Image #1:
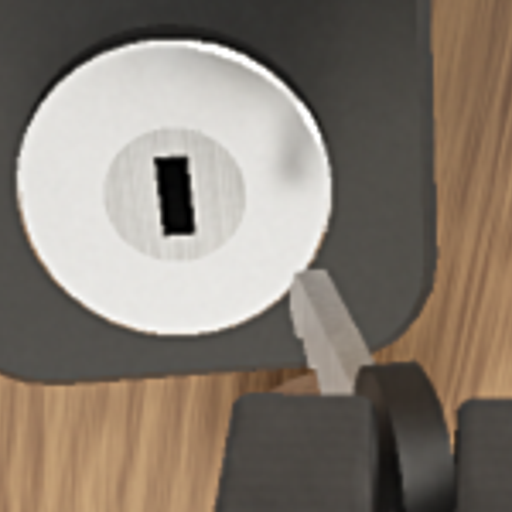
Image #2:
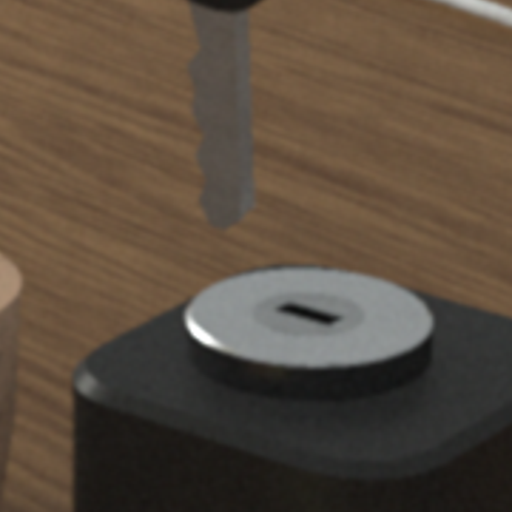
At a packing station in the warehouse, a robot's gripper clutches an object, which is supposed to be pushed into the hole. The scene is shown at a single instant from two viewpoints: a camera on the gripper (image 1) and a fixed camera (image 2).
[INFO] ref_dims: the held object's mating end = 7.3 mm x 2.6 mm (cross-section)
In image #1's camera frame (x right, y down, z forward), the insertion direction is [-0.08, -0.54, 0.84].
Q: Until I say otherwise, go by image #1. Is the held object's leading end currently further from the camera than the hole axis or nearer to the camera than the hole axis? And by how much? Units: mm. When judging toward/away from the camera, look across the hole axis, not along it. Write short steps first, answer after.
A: Image #1: tip at (304, 297), hole at (175, 196)
Image #2: tip at (223, 223), hole at (308, 314)
Let g be the gap along the axis, d the offset away from image #1's camera, and s the offset to the right in image #1
s ≈ 11.3 mm
In image #1 it looks 8.3 mm out along the axis: 0.38 g + 0.92 d - 0.08 s = 8.3
In image #2 it looks 10.5 mm out along the axis: 0.92 g + 0.24 d - 0.32 s = 10.5
Solving: g = 14.3 mm, d = 4.1 mm
Answer: Further, 4.1 mm
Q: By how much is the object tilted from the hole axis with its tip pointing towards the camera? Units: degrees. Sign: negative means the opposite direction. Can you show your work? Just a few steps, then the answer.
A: Tip at (304, 297)
30 mm back along its center line: (376, 443)
If it were straight, that would be at (324, 468)
The difference has a component of 20.8 px nearer to the camera
At about 11.55 px/mm, that's 20.8 / 11.55 = 1.8 mm
Its rear end leans asin(1.8 / 30) = 3° that way, so its tip points further from the camera
Answer: -3
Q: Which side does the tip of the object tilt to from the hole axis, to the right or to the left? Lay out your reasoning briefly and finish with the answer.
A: Tip at (304, 297)
30 mm back along its center line: (376, 443)
If it were straight, that would be at (324, 468)
The difference has a component of 52.5 px to the right
At about 13.32 px/mm, that's 52.5 / 13.32 = 3.9 mm
Its rear end leans asin(3.9 / 30) = 7° that way, so its tip points to the left
Answer: Left
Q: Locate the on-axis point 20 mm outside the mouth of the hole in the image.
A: (172, 287)
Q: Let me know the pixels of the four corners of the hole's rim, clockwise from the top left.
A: (153, 157), (188, 154), (196, 234), (162, 236)
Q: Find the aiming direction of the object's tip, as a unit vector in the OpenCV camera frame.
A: [-0.21, -0.48, 0.85]
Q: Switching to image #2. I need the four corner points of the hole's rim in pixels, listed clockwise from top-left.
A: (273, 310), (289, 302), (344, 318), (328, 326)
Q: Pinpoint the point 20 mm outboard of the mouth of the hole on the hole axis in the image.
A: (310, 160)
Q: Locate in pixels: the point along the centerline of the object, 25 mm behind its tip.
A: (217, 37)
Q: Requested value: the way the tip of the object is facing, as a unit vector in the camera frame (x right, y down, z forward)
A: [0.11, 0.89, 0.43]
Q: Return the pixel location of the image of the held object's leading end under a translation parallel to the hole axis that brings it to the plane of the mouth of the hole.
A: (223, 333)
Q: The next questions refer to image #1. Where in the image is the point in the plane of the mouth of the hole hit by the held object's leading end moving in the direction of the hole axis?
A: (297, 232)
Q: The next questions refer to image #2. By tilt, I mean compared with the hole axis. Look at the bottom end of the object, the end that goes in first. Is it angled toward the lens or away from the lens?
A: away
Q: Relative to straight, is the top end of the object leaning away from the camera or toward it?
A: It leans 8 degrees toward the camera.
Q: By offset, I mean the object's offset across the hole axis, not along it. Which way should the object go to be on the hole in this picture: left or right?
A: right
